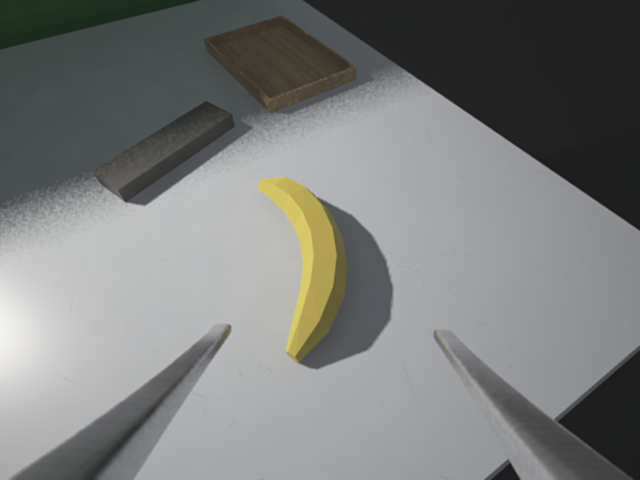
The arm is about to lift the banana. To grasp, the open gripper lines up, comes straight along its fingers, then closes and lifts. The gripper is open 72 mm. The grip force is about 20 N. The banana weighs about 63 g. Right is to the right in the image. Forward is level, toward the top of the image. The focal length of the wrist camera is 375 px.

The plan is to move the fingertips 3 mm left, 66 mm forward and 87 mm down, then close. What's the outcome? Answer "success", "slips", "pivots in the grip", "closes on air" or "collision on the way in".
success

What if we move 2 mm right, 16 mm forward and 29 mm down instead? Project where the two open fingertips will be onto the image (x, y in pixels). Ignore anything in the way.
(253, 322) and (416, 326)

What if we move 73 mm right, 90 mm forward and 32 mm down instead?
(393, 201) and (522, 203)

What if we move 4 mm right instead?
(242, 328) and (445, 334)

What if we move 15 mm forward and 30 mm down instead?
(249, 323) and (412, 328)
